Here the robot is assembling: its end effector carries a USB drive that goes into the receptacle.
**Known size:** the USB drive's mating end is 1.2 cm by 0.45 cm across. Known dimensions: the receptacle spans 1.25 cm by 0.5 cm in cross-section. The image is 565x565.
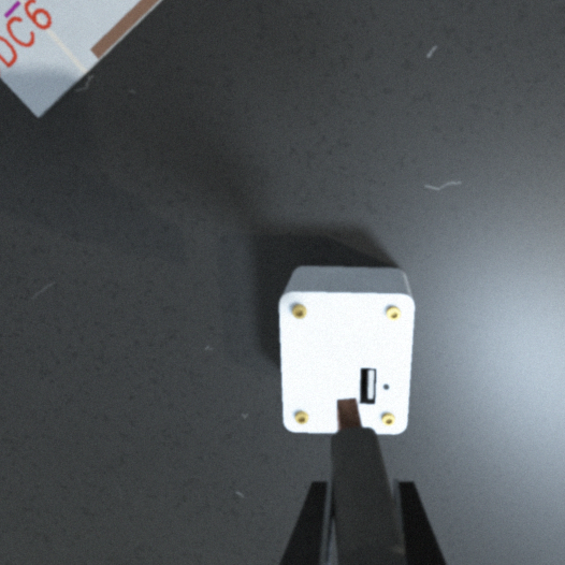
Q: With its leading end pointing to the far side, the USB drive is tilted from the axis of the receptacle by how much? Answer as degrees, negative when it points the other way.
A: -1
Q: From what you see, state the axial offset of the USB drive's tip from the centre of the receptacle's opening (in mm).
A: 28.1
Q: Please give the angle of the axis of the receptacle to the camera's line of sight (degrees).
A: 35
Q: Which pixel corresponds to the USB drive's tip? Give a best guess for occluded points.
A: [346, 420]
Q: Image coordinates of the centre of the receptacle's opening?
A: [368, 386]
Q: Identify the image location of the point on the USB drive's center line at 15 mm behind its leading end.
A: [355, 477]
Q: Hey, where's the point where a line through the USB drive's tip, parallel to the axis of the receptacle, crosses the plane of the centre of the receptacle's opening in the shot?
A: [350, 351]
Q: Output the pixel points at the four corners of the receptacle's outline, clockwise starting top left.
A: [359, 367], [377, 367], [375, 404], [358, 404]
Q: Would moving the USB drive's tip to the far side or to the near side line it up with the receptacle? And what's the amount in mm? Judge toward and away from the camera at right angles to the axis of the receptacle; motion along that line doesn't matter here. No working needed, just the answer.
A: 11.3 mm to the far side
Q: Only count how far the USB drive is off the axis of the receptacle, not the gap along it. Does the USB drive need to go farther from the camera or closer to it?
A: Farther from the camera, by 11.3 mm.
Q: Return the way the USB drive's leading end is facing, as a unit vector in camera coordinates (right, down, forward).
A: [-0.15, -0.29, 0.95]
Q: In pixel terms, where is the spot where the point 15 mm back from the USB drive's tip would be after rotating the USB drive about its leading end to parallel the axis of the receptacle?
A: [343, 477]
